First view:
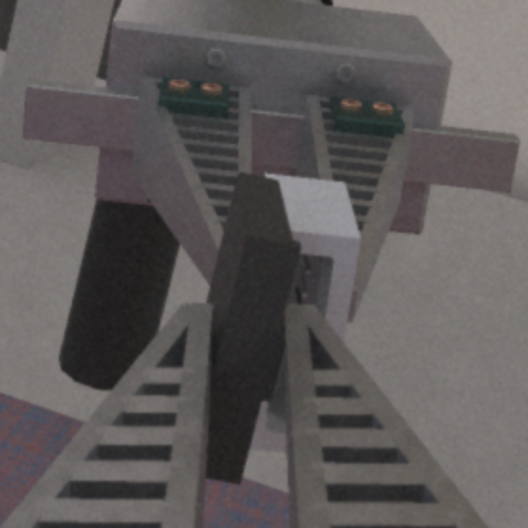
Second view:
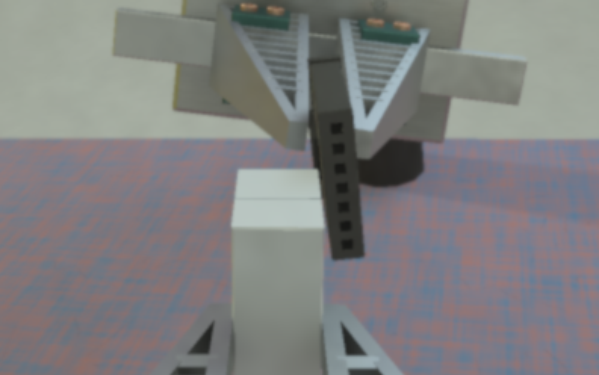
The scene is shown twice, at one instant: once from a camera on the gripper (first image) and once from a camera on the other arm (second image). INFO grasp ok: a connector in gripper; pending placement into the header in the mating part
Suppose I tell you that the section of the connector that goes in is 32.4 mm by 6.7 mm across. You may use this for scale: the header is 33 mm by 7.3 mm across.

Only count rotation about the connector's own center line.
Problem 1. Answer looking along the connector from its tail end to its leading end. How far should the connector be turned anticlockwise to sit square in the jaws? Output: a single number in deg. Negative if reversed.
13
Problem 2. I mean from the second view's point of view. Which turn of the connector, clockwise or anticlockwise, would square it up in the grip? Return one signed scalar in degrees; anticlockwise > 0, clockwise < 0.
-13
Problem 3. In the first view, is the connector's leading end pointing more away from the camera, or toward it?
away
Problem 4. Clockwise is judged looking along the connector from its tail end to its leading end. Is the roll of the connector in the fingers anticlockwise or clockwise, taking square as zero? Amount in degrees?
13° clockwise
